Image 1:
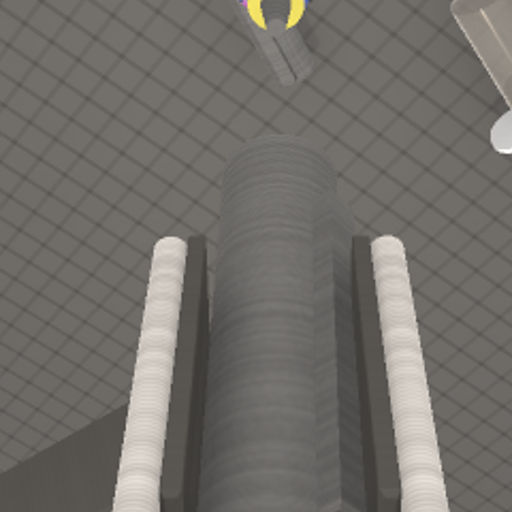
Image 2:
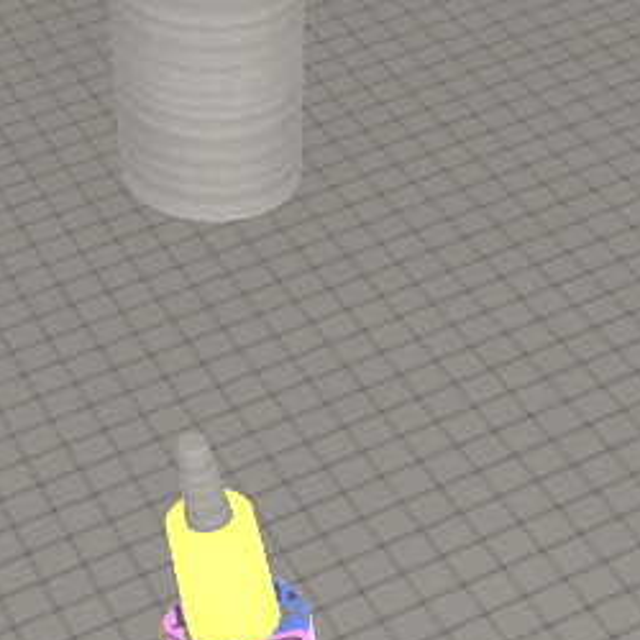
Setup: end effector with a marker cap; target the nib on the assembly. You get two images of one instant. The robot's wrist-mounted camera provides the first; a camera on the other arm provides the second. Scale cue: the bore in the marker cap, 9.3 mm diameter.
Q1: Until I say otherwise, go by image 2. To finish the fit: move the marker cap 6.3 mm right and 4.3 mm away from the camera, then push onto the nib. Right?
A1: Not yet. That move goes the wrong way. Tilt the marker cap's tail end 8.3° left and 7.4° away from the camera, pivoting on its leading end. Move the marker cap 6.3 mm left and 4.3 mm away from the camera. Then push it straight on.
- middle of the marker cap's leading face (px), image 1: (279, 176)
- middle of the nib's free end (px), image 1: (276, 28)
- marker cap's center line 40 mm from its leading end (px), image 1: (274, 472)
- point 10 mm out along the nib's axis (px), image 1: (276, 58)
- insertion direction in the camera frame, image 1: [0.01, -0.46, 0.89]
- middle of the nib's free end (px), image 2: (190, 441)
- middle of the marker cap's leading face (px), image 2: (211, 171)
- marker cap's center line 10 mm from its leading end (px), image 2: (208, 47)
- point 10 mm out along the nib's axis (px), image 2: (167, 344)
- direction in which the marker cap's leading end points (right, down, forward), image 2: [-0.10, 0.63, 0.77]
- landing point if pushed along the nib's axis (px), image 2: (269, 455)
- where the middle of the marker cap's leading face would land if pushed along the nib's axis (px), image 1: (278, 79)

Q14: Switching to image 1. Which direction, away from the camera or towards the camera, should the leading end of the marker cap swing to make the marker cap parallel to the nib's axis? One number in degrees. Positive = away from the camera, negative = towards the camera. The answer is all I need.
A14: +11.1

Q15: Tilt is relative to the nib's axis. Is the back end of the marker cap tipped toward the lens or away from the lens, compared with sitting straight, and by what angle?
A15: Away from the lens, 11.1°
